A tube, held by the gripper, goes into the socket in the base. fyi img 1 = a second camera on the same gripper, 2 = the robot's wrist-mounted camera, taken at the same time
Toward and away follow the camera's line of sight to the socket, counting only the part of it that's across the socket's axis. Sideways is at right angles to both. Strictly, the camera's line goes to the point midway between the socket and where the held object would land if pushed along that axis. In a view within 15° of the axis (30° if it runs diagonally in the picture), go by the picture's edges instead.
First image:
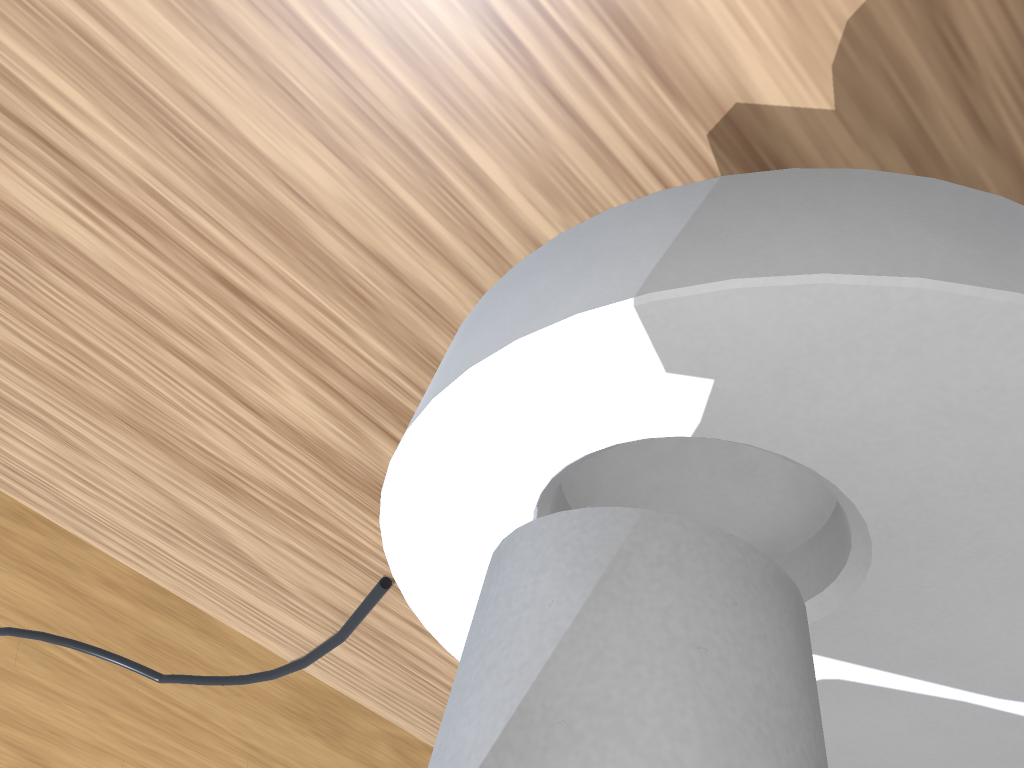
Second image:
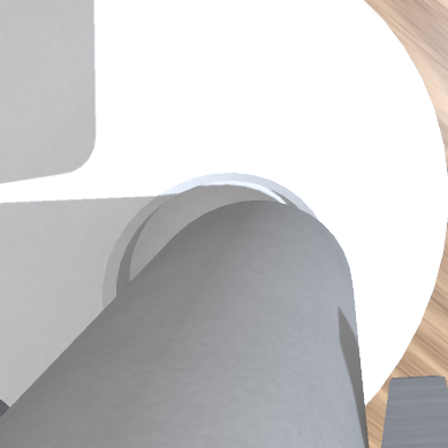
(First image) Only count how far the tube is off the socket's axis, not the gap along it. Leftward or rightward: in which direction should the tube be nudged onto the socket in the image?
Rightward
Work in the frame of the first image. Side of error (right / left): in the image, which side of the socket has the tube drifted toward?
Left
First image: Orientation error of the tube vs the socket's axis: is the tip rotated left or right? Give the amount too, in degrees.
0 degrees
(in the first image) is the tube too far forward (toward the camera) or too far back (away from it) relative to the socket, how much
too far forward, 2 mm
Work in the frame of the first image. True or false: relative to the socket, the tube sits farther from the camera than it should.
False
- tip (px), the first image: [636, 607]
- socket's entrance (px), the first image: [689, 552]
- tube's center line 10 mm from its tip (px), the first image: [630, 685]
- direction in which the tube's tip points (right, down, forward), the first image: [0.23, -0.63, 0.74]
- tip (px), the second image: [250, 302]
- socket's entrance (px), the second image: [222, 282]
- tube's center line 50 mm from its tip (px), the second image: [207, 426]
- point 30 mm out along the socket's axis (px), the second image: [195, 333]
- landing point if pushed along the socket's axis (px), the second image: [256, 286]
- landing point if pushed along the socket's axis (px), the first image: [642, 536]
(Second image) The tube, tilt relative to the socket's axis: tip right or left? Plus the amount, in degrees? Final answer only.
0 degrees
